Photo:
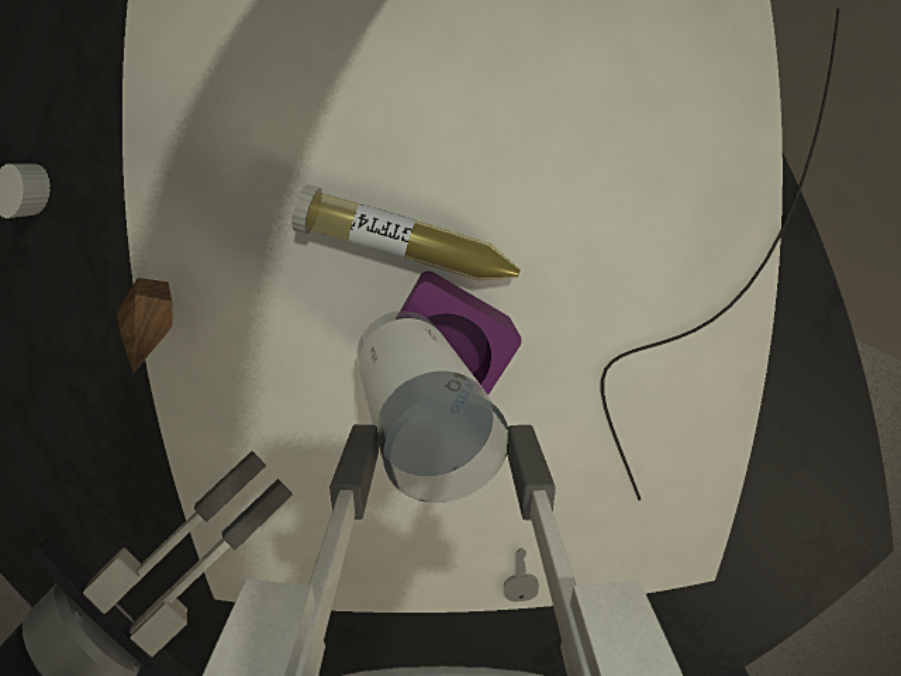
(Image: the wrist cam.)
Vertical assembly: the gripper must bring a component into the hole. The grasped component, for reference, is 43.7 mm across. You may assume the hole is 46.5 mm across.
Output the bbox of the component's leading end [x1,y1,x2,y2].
[360, 314, 438, 388]
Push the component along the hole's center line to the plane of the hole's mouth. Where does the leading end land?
[401, 348]
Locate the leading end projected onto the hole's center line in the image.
[446, 361]
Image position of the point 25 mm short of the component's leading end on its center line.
[409, 371]
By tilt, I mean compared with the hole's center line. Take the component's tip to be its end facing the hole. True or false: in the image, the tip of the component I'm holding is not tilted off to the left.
False
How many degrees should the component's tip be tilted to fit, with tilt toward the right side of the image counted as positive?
14.8°
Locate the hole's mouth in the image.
[446, 357]
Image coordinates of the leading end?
[400, 352]
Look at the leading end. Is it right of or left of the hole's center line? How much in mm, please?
Left, 23 mm
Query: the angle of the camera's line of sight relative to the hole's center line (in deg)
17.8 degrees
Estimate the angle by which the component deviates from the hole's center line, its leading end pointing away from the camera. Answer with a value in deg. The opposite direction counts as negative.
-2.3
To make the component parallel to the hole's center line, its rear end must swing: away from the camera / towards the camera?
Towards
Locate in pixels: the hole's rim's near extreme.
[452, 313]
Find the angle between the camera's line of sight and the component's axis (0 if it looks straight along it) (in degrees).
23.1 degrees
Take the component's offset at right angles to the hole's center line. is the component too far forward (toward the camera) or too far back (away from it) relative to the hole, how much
too far forward, 2 mm
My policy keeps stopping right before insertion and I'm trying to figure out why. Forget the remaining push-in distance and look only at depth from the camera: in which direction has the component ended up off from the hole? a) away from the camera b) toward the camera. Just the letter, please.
b
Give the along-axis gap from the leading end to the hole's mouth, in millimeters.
7 mm
